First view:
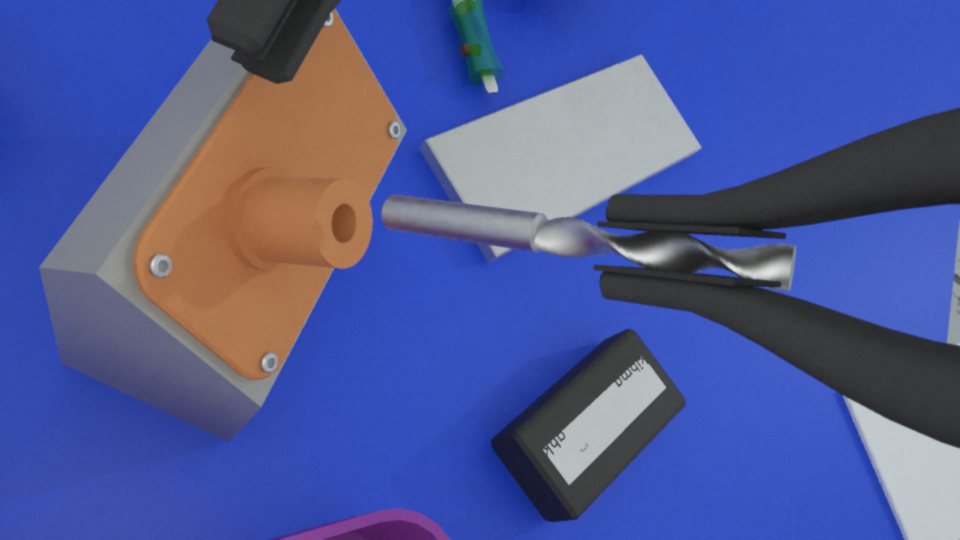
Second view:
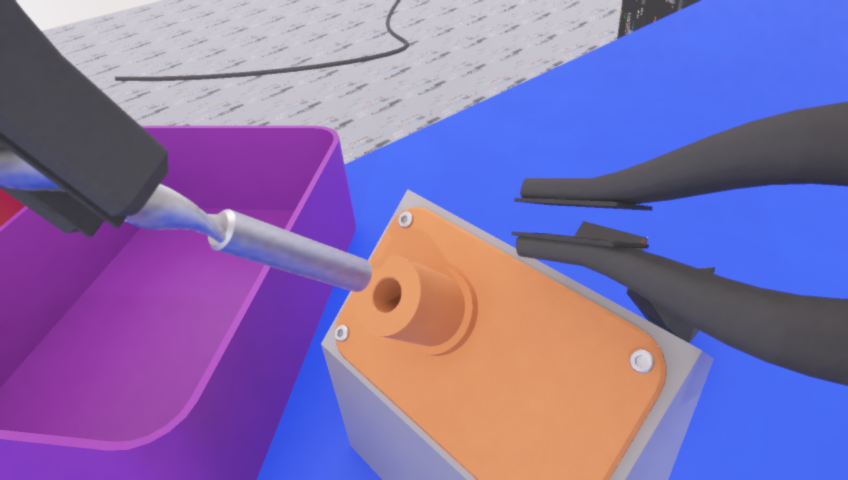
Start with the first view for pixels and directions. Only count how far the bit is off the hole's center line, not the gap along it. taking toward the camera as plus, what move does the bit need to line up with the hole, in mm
-1.2 mm
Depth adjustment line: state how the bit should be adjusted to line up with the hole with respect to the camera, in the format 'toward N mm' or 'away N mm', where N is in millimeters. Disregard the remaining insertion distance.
away 1.2 mm
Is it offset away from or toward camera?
Toward
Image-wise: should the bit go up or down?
Down
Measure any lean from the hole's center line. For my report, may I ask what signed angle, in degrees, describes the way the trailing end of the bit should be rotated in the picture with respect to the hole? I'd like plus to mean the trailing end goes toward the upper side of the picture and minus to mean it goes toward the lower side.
+4°
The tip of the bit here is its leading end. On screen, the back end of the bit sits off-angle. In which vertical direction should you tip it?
Up
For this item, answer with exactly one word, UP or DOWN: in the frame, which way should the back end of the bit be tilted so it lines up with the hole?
UP
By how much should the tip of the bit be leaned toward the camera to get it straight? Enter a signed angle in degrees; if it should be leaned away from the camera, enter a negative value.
2°
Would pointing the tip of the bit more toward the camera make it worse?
No
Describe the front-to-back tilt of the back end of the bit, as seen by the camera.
Leaning toward the camera
